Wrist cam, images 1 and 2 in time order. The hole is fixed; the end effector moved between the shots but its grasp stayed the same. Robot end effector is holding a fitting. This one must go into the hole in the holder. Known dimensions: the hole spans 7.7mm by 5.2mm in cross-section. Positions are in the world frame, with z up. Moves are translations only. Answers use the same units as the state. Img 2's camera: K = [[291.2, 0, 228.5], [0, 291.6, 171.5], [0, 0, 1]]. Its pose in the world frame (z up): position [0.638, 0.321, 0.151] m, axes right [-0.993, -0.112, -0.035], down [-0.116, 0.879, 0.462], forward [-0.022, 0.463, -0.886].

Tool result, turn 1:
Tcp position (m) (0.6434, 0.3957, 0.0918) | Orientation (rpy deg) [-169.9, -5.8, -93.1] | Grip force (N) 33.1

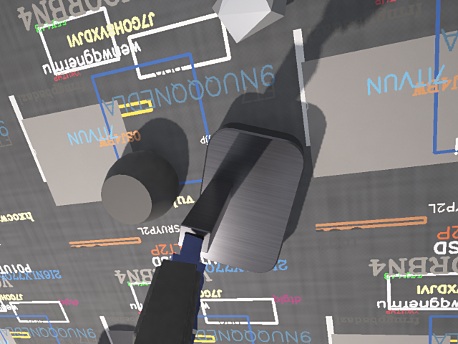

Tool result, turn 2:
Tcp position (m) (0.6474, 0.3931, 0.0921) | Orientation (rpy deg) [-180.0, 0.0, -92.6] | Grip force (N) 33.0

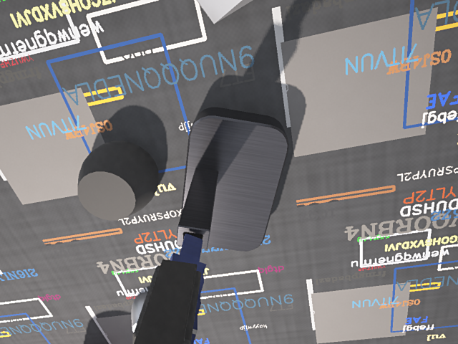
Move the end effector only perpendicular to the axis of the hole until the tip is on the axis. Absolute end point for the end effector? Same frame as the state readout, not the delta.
(0.6476, 0.3945, 0.0921)
